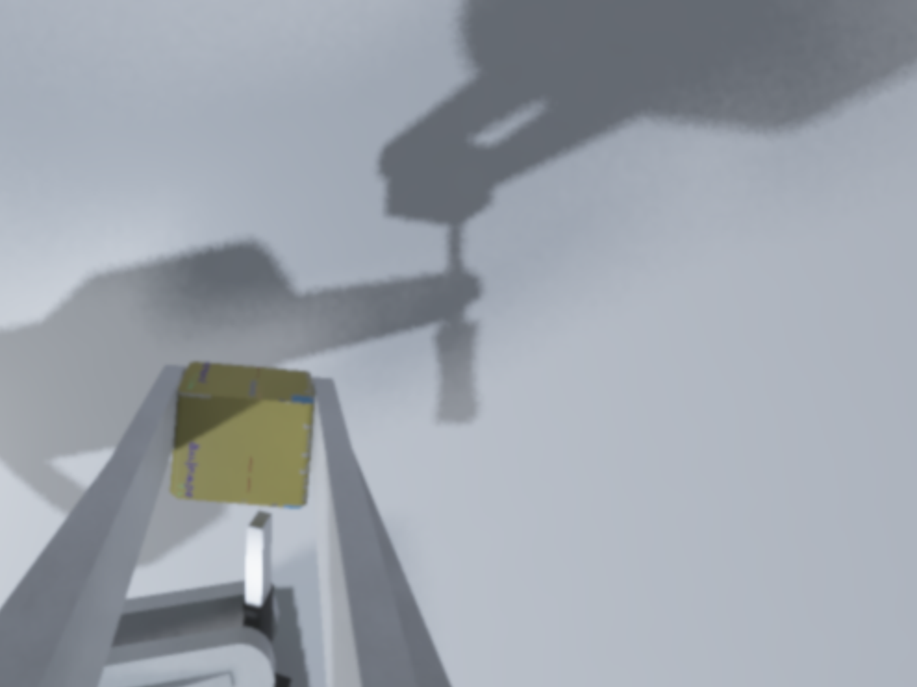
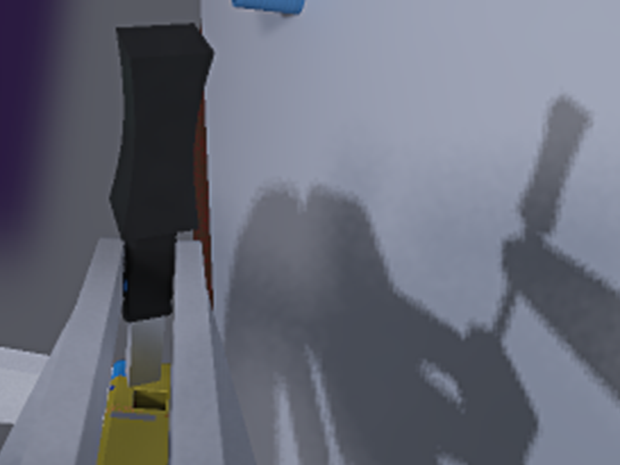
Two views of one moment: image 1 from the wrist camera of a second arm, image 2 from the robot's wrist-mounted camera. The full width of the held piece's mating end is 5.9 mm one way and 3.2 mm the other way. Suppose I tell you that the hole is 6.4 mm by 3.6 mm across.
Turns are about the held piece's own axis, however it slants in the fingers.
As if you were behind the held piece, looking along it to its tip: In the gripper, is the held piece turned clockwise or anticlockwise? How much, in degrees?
anticlockwise, 17 degrees
